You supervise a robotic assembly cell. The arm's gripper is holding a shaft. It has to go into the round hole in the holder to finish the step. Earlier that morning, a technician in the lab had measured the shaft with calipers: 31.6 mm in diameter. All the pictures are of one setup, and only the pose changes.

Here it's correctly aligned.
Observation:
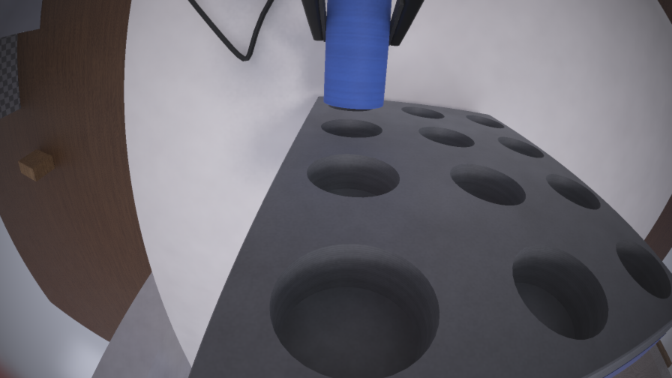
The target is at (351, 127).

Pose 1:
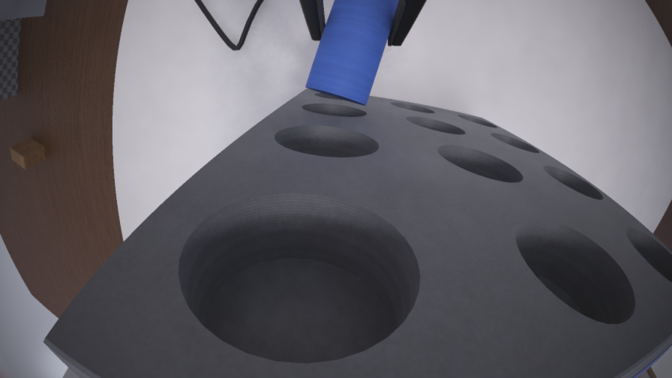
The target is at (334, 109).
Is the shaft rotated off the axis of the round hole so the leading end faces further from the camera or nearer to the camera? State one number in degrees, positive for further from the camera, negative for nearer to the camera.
-10
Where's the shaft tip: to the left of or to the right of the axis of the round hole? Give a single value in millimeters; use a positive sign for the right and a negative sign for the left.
-0.1
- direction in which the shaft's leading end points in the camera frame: [-0.30, 0.91, 0.28]

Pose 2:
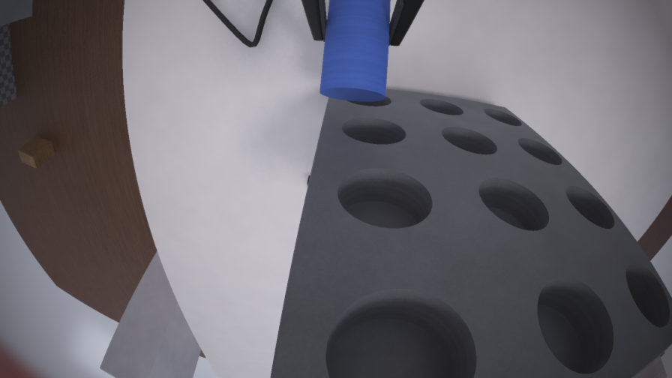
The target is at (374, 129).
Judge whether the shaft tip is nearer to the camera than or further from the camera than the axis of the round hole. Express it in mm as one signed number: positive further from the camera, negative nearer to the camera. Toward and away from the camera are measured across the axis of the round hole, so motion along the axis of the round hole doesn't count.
-3.6
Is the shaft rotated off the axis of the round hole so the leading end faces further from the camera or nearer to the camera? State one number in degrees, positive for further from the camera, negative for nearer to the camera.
-28
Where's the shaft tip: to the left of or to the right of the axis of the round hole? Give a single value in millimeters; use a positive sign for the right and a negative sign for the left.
-12.2
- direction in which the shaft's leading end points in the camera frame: [-0.09, 0.98, 0.15]

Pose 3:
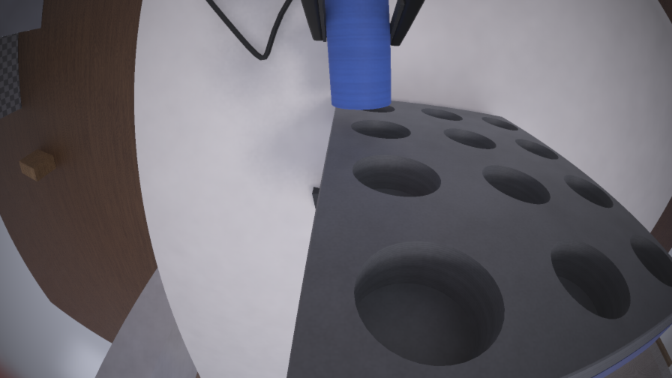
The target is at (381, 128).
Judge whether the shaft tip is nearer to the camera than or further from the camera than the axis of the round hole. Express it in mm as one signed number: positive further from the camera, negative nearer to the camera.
-2.6
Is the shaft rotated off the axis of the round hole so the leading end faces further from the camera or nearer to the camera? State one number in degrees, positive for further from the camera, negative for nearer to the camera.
2
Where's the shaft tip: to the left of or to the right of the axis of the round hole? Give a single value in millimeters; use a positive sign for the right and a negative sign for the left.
-12.0
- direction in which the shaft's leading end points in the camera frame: [0.06, 0.85, 0.52]

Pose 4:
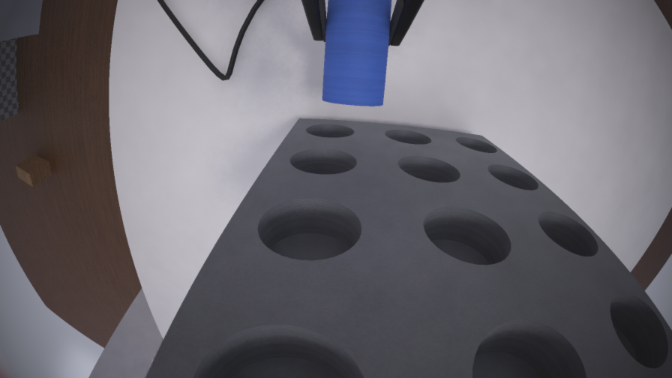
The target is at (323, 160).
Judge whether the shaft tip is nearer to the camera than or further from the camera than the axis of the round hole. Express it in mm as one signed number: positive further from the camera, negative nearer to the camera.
14.5
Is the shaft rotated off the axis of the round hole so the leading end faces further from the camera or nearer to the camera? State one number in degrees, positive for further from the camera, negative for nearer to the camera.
-3
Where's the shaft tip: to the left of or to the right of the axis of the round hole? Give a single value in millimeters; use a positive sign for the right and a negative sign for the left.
13.1
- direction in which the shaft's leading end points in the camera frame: [-0.06, 0.90, 0.43]

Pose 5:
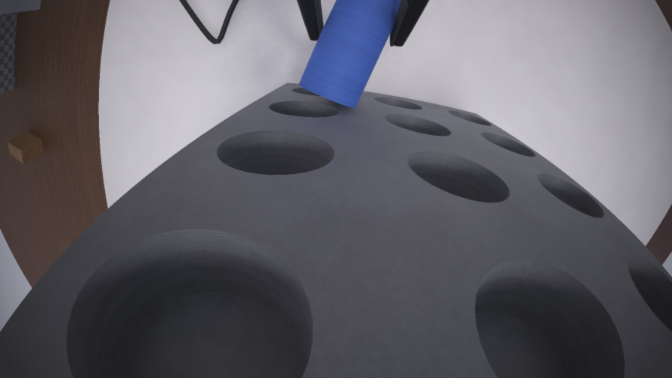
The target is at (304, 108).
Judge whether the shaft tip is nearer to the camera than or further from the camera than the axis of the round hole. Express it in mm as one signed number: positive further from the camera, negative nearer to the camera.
12.6
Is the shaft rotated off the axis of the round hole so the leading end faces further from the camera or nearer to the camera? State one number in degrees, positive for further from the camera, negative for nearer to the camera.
-4
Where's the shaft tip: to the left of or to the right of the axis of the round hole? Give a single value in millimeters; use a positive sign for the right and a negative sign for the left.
10.6
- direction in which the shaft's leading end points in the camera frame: [-0.39, 0.83, 0.38]
